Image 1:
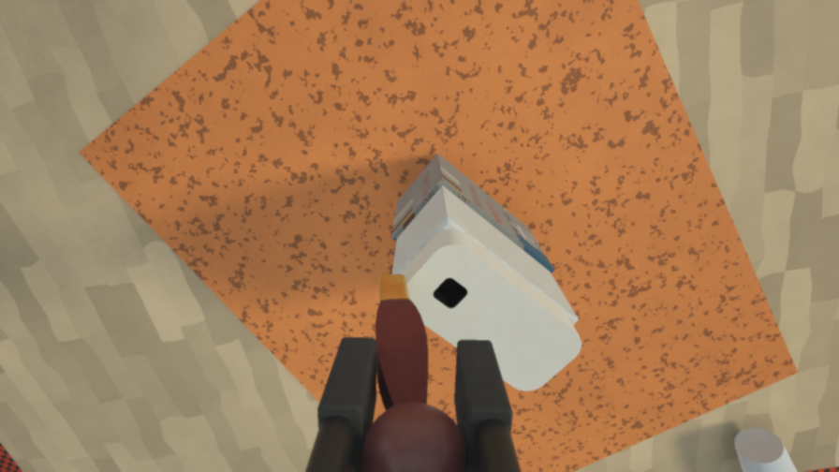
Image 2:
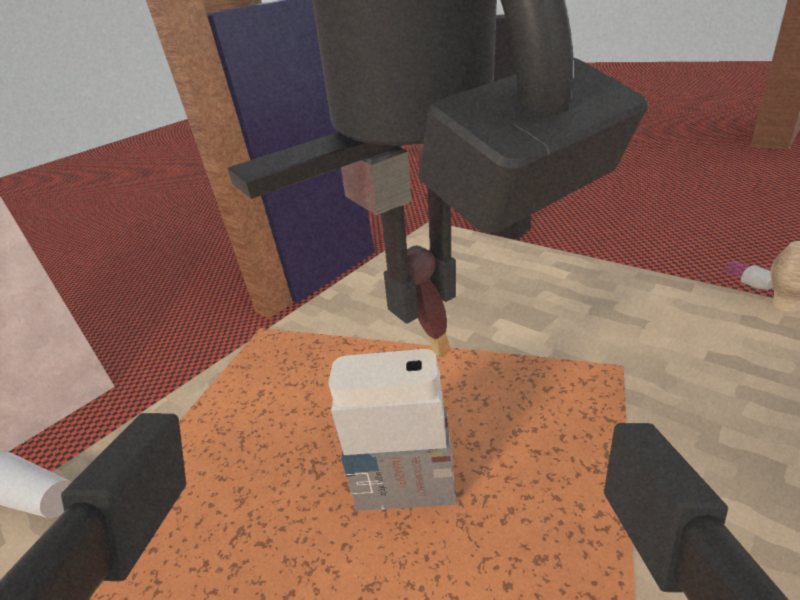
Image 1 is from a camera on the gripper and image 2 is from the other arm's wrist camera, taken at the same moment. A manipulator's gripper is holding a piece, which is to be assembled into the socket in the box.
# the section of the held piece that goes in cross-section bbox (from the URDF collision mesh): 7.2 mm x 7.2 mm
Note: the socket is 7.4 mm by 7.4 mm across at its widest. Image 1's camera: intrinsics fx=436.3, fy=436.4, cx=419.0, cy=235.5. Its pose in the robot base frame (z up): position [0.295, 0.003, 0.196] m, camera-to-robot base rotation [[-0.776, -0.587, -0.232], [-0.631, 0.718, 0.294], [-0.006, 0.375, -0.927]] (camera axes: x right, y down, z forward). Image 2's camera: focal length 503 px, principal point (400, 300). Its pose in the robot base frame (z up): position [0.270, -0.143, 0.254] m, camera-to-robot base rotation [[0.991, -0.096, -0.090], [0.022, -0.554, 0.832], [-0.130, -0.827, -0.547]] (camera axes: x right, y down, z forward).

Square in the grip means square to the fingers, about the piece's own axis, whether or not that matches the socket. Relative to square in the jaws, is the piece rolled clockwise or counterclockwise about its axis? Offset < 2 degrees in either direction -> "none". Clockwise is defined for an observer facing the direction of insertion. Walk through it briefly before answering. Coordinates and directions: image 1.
Across its tip, its midline runs from (378, 286) to (405, 284)
Square in the fingers, that would run from (378, 286) to (405, 284)
So it's rolled about 0°
Answer: none

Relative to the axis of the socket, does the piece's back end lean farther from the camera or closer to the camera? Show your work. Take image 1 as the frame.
If it were straight, the piece would be seen about 29° from end-on
It's seen about 31° from end-on
Its back end leans 31 - 29 = 2° farther from the camera, so its tip points closer to the camera
Answer: farther

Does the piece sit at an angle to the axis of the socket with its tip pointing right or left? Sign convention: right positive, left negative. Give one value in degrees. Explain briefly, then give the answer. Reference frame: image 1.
Tip at (392, 285)
50 mm back along its center line: (412, 443)
If it were straight, that would be at (372, 435)
The difference has a component of 40.2 px right
At about 6.21 px/mm, that's 40.2 / 6.21 = 6.5 mm
Its back end leans asin(6.5 / 50) = 7° that way, so its tip points left
Answer: -7

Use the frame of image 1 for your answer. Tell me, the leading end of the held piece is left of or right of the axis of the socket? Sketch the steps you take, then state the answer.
Tip at (392, 285), socket at (450, 293)
Gap along the axis ≈ 1.4 mm
Pushed straight in, it lands at (392, 283)
Its miss has a component of 57.9 px left
Scale that way ≈ 3.7 px/mm
Offset = 57.9 / 3.7 = 15.6 mm
Answer: left

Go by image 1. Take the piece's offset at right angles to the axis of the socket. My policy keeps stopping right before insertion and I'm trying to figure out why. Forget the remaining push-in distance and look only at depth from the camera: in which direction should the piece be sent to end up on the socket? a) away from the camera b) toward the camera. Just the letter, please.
a

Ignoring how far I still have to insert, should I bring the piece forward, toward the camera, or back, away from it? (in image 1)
I should bring it back.
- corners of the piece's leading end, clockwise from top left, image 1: (378, 274), (405, 273), (405, 296), (378, 297)
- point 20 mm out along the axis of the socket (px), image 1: (455, 336)
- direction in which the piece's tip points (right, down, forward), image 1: [-0.12, -0.41, 0.90]
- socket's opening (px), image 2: (414, 365)
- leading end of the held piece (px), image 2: (441, 351)
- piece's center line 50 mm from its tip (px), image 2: (418, 269)
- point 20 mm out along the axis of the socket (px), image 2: (409, 333)
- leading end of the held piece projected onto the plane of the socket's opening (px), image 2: (442, 353)

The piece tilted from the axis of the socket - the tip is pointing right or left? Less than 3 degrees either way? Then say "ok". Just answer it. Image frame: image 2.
right

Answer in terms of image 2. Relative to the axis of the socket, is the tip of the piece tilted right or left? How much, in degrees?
right, 7 degrees
